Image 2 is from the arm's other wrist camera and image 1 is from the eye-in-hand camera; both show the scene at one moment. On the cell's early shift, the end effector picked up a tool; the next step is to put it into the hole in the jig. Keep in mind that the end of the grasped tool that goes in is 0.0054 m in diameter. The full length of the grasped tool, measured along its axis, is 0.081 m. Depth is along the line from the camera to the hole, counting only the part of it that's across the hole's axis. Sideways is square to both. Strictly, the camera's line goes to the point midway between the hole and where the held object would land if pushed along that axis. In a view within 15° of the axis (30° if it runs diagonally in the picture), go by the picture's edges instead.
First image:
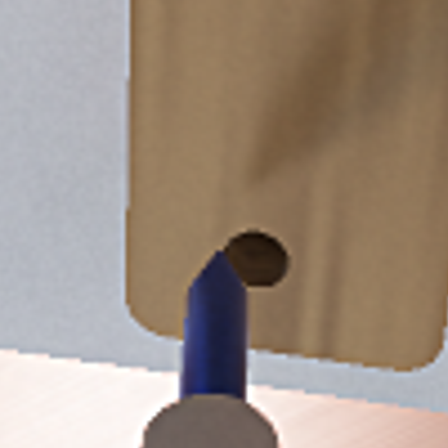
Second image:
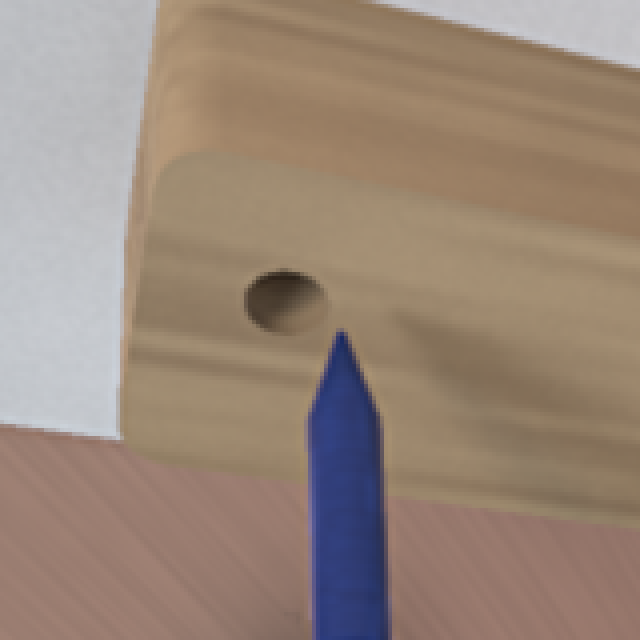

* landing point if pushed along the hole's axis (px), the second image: (338, 285)
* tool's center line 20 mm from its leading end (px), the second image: (349, 564)
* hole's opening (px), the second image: (286, 303)
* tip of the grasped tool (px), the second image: (341, 334)
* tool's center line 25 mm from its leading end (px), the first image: (212, 409)
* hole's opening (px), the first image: (256, 259)
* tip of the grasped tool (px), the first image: (219, 253)
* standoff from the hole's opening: 5.4 mm
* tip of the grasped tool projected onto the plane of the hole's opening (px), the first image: (230, 225)
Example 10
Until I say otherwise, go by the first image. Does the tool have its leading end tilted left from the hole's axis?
yes
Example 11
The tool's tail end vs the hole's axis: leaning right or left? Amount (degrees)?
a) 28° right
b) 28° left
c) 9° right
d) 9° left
c
